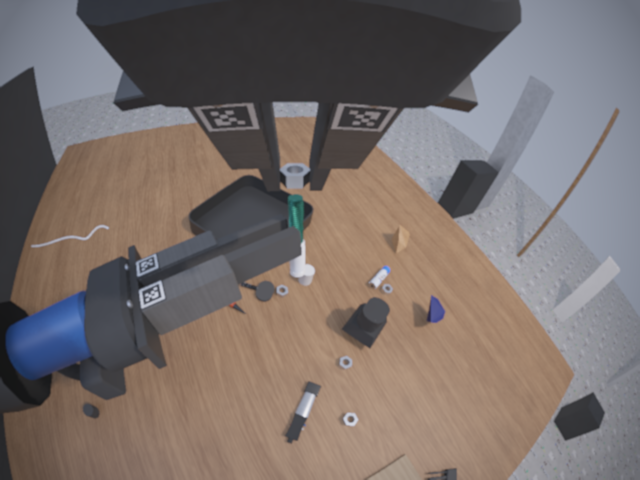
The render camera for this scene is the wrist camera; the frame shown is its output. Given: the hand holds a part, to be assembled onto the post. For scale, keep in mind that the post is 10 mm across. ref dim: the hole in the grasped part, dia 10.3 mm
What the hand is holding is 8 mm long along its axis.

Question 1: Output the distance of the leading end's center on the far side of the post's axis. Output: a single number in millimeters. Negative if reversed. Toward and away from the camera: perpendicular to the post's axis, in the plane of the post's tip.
-6
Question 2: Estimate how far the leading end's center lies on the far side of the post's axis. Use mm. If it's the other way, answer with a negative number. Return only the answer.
-6
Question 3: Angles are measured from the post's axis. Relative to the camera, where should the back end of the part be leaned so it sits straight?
Away from the camera
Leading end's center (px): (294, 181)
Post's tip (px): (295, 197)
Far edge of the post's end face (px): (295, 193)
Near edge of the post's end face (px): (295, 200)
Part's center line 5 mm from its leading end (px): (294, 174)
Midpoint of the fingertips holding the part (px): (294, 175)
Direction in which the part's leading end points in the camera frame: [-0.06, 0.76, 0.65]
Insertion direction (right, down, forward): [-0.04, 0.82, 0.57]
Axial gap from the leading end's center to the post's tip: 13 mm
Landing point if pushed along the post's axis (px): (295, 201)
